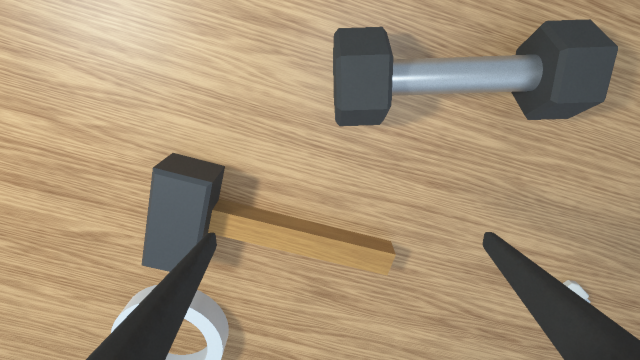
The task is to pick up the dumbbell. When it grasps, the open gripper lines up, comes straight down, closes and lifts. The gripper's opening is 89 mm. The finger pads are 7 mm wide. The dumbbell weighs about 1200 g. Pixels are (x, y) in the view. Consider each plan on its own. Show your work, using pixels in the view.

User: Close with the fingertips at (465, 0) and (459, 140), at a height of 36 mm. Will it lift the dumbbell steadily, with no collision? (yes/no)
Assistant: Way in: clear.
The fingers overlap it by 4 mm from their tips.
They meet a corner or a slope.
That's too steep for friction to hold.
Answer: no

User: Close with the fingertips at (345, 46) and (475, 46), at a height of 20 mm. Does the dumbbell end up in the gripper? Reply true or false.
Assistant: Way in: a finger hits the dumbbell at (348, 51).
Answer: false
